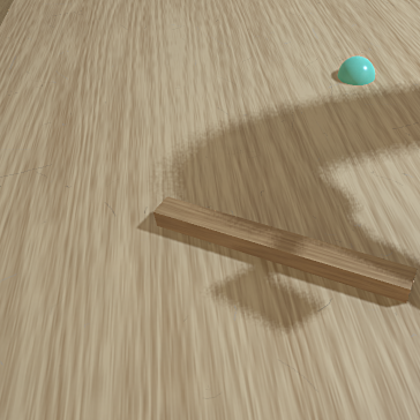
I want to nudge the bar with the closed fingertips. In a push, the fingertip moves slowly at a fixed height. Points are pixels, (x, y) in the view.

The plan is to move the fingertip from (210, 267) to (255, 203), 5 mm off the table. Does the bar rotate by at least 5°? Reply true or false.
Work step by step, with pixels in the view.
In the view, it goes mostly up.
The center of mass is at (277, 245).
The push's line passes left of the center of mass.
Pushing up, left of the center of mass, turns it clockwise.
Answer: true
